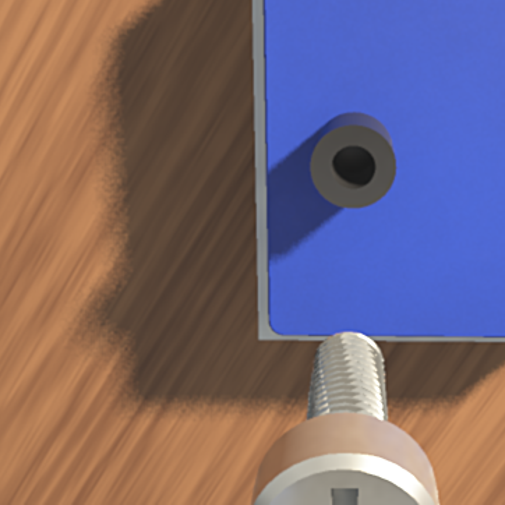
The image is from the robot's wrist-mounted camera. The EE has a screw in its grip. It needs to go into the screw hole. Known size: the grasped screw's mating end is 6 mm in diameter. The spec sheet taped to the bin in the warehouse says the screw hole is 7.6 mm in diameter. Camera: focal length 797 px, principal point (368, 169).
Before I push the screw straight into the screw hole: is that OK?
Yes. It's lined up and straight, so push it straight in.

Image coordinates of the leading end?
(348, 362)

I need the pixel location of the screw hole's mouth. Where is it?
(353, 167)

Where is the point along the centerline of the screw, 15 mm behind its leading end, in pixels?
(345, 470)

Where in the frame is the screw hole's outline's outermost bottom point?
(353, 188)

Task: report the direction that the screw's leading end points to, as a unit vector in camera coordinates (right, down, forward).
[-0.01, -0.23, 0.97]

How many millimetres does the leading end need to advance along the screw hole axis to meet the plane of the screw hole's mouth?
Unclear from nearly end-on: about 63 to 78 mm. A look from the side would help.

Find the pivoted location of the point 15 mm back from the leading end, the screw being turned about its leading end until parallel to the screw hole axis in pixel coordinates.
(345, 469)

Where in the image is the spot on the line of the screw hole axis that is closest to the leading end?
(348, 360)

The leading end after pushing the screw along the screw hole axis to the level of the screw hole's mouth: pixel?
(353, 168)

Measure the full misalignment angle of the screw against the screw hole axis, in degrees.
0°
